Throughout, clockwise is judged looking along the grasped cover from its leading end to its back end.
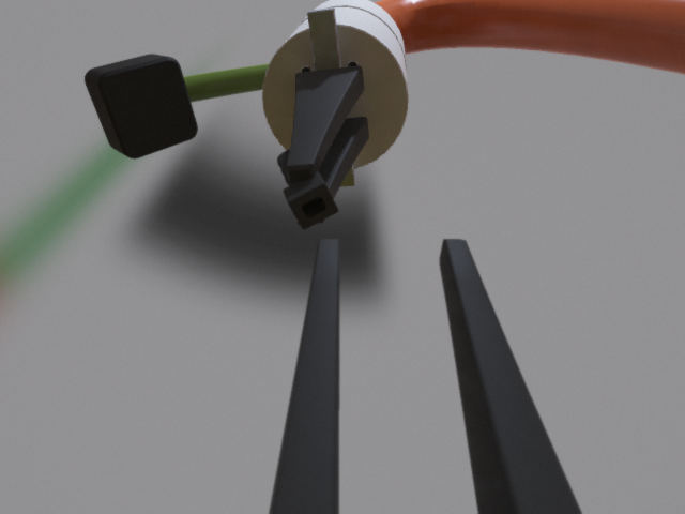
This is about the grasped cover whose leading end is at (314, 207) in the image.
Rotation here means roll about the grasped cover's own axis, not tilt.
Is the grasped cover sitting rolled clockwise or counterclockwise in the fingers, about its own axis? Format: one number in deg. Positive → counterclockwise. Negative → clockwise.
16
